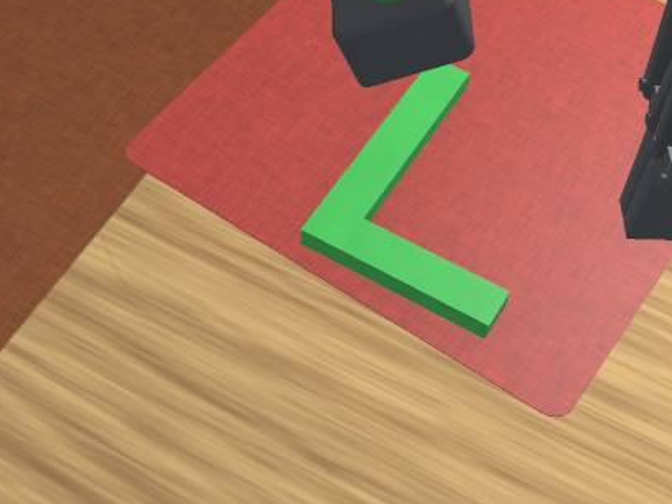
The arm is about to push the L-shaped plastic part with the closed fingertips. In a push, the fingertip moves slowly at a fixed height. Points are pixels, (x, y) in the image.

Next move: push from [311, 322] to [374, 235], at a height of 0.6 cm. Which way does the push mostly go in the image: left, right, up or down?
up

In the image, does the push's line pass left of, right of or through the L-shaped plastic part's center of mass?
Through it

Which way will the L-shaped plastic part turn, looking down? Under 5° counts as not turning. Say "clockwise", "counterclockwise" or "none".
none
